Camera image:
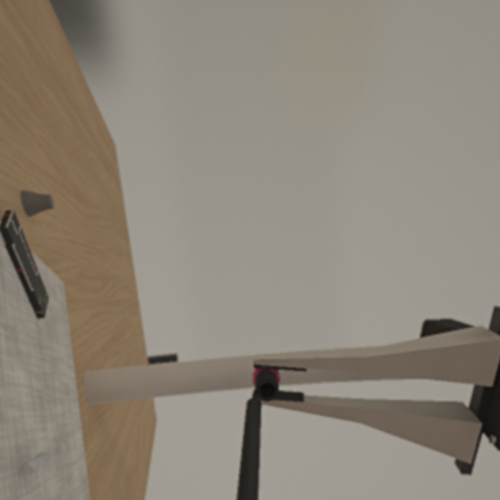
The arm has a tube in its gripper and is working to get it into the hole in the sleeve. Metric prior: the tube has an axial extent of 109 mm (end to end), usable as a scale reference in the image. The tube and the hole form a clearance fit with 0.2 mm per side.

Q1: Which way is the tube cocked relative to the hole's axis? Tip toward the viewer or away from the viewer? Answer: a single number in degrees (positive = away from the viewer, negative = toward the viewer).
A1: -4

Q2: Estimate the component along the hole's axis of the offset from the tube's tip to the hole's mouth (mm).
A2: 10.9

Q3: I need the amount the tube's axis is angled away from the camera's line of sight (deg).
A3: 27

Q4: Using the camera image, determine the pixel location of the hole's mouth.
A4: (267, 390)

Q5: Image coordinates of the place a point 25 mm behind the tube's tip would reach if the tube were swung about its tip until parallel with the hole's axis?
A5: (254, 425)

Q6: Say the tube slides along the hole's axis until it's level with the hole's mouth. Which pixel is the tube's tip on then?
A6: (254, 396)

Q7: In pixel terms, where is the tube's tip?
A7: (254, 404)

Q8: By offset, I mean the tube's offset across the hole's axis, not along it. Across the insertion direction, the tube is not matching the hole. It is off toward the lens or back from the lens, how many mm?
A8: Back from the lens, 3.1 mm.

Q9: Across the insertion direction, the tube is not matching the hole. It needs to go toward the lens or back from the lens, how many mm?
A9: Toward the lens, 3.1 mm.

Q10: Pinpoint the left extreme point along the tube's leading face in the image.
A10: (246, 404)

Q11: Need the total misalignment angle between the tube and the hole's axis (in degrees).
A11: 5
